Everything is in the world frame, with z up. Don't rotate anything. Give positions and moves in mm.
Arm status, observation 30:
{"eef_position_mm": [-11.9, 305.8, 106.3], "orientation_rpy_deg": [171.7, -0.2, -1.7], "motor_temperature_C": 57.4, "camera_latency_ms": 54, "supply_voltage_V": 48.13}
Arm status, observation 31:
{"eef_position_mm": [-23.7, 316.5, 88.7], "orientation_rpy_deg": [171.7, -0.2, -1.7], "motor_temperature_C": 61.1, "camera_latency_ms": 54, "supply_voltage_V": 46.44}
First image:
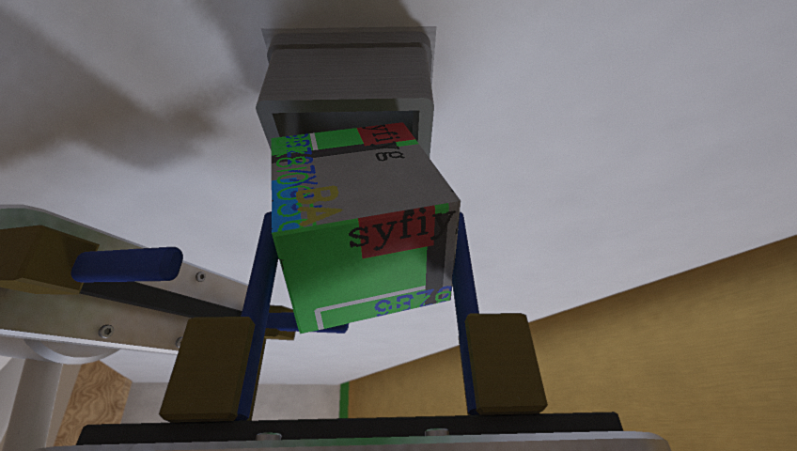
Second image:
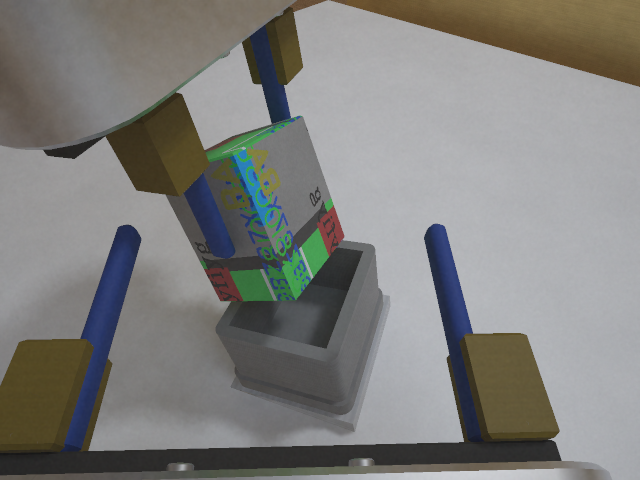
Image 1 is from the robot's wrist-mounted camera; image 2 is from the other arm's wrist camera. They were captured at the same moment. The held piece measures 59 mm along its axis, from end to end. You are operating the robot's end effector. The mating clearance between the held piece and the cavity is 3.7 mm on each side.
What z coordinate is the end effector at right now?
88.7

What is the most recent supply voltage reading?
46.44 V

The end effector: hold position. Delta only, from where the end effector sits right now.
[0.0, 0.0, 0.0]
